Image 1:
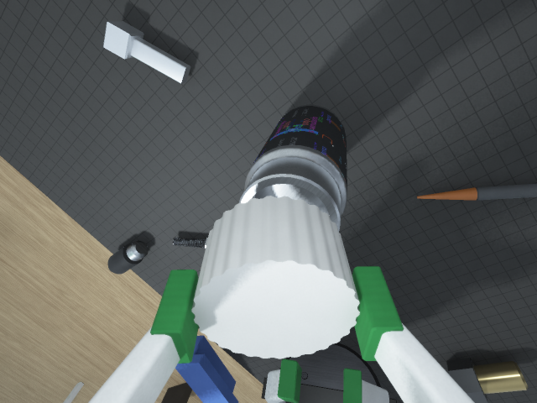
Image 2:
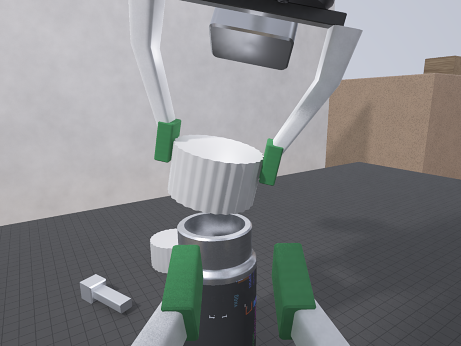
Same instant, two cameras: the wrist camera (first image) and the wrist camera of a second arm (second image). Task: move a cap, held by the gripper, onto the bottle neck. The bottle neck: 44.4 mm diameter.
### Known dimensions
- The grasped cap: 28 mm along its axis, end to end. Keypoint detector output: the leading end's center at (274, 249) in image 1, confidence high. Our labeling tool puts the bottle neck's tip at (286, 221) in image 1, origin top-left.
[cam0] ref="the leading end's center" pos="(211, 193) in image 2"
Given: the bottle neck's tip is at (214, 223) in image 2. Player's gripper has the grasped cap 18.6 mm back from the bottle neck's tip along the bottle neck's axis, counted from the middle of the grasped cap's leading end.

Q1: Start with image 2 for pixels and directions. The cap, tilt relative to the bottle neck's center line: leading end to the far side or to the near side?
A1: Far side

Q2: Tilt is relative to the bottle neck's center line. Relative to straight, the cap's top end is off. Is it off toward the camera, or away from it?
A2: toward

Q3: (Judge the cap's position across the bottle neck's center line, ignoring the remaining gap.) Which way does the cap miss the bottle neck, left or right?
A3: left

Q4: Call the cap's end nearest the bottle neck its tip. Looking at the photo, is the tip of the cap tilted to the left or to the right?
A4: To the left.

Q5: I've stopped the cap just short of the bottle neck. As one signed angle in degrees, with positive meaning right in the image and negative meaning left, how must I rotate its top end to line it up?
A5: -11°

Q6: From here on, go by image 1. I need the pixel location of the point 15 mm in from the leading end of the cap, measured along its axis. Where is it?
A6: (275, 282)

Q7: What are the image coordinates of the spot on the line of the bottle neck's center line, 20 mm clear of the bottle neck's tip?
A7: (278, 252)

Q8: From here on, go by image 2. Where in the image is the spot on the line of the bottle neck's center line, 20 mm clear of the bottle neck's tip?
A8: (214, 191)

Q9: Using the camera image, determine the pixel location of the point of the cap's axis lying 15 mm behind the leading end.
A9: (215, 169)

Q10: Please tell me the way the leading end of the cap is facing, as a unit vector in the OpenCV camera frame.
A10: [-0.18, 0.92, 0.33]

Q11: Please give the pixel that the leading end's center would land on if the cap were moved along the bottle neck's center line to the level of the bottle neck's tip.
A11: (211, 223)

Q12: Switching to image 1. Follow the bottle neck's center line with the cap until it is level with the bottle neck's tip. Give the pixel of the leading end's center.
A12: (282, 221)

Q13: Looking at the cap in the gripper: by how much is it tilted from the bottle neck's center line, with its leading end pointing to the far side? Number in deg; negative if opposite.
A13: -3

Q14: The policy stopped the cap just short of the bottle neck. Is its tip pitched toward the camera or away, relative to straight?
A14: Its tip is pitched toward the camera.

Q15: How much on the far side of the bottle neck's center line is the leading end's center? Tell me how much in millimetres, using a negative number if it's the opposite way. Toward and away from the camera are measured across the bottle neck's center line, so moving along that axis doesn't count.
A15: 0.6

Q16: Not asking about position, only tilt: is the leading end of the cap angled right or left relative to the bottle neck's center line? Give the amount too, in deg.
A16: 13° left
